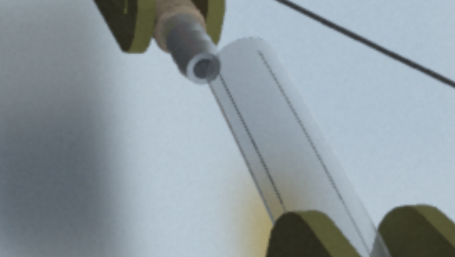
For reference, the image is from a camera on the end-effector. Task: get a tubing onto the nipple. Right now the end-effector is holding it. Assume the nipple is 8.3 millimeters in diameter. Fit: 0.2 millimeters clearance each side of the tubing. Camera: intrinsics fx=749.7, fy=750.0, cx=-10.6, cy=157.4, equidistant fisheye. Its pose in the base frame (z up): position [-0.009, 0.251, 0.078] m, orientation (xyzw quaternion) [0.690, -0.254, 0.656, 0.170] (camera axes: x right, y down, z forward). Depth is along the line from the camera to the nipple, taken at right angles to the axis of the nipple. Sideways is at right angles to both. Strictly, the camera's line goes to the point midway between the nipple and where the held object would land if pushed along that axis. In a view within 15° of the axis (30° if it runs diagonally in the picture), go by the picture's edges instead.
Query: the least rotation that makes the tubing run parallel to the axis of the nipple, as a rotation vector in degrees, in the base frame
[-1, -1, -10]
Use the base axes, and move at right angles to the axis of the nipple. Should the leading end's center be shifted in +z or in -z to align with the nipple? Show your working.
Move right ≈ -5.9 mm, along [0.06, 0.52, 0.85]
Move away from the camera ≈ -3.3 mm, along [0.04, -0.85, 0.52]
z: -5.9 × 0.85 + -3.3 × 0.52 = -6.7 mm
So: -z
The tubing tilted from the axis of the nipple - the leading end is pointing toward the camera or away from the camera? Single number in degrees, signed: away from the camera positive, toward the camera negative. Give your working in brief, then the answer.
Leading end at (241, 67)
30 mm back along its center line: (305, 190)
If it were straight, that would be at (307, 163)
The difference has a component of 23.6 px away from the camera
At about 4.73 px/mm, that's 23.6 / 4.73 = 5.0 mm
Its rear end leans asin(5.0 / 30) = 10° that way, so its leading end points toward the camera
So: -10
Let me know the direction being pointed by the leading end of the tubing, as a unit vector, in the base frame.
[0.98, 0.18, -0.09]
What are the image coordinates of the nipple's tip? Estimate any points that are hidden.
(204, 68)
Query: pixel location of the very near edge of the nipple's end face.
(195, 56)
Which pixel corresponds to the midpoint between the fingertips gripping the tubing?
(333, 244)
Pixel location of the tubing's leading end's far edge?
(256, 89)
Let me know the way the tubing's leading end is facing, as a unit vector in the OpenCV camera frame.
[-0.10, -0.70, 0.71]
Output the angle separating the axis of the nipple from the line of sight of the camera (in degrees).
34
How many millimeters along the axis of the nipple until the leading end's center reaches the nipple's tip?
1.5 mm
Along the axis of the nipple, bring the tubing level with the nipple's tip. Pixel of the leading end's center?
(238, 63)
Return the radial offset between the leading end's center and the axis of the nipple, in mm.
6.7
